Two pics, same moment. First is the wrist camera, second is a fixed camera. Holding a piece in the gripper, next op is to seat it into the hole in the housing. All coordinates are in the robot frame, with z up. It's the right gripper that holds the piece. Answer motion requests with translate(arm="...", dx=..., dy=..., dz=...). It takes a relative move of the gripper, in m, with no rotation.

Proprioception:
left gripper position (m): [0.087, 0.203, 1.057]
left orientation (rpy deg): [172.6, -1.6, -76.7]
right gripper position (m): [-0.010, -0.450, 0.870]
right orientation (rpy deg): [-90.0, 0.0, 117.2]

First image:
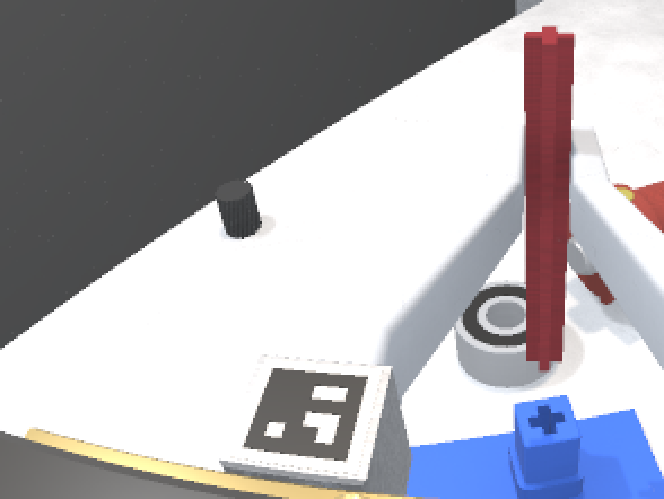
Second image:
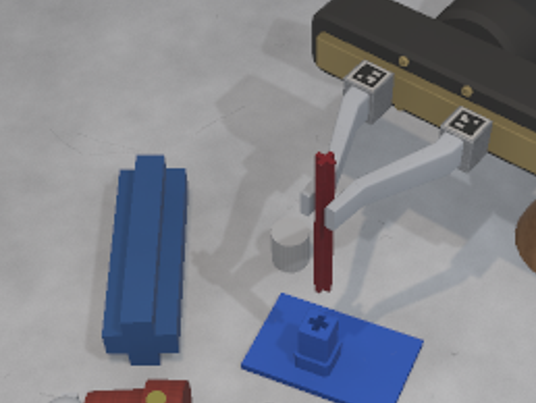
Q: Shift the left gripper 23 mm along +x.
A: translate(arm="left", dx=0.023, dy=0.000, dz=0.000)
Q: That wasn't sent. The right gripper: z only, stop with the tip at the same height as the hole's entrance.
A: translate(arm="right", dx=0.000, dy=0.000, dz=-0.028)
